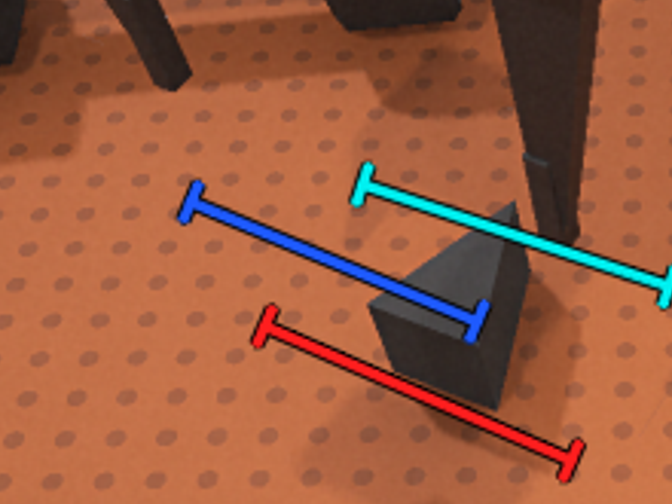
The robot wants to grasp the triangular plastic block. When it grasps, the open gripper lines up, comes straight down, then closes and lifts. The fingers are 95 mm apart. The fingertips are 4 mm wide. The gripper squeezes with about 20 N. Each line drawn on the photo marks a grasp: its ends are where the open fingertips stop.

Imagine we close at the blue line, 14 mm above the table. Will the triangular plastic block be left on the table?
Yes.
